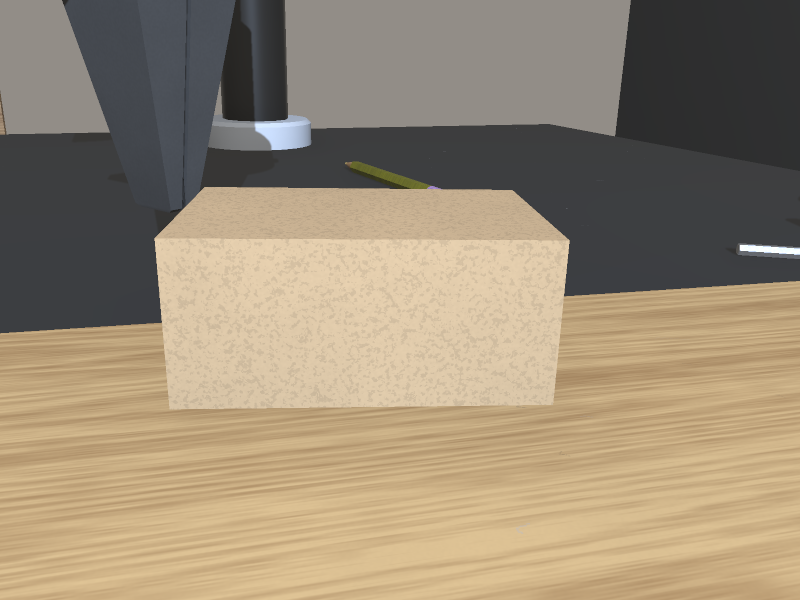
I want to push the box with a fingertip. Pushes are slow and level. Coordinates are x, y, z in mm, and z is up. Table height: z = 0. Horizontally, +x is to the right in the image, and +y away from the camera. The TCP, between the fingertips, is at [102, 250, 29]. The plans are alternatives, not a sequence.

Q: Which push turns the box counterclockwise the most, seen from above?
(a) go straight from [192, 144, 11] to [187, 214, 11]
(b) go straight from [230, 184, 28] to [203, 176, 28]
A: (a)

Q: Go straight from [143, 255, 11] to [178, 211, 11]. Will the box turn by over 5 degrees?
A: Yes.

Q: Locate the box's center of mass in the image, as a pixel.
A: [362, 285]

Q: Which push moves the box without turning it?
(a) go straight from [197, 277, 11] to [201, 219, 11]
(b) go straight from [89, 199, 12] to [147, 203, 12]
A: (b)

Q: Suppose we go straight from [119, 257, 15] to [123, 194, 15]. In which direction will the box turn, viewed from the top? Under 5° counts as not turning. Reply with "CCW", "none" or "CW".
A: CCW

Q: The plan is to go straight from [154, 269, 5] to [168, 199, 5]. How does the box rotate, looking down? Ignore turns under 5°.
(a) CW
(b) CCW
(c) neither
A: c

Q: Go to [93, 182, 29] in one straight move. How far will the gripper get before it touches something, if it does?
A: All the way

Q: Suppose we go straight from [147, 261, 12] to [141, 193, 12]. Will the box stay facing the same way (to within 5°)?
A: No

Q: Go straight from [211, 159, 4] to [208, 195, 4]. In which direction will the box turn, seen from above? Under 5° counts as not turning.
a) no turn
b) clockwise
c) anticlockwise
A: c
